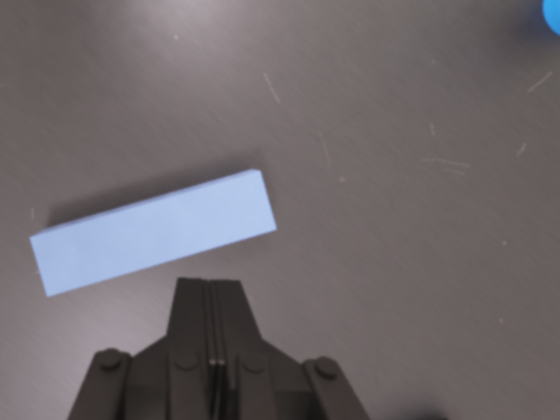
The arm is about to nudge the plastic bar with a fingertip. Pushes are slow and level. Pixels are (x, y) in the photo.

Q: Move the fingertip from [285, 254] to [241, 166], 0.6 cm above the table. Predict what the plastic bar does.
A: It slides, and turns counterclockwise by about 30° (seen from above).
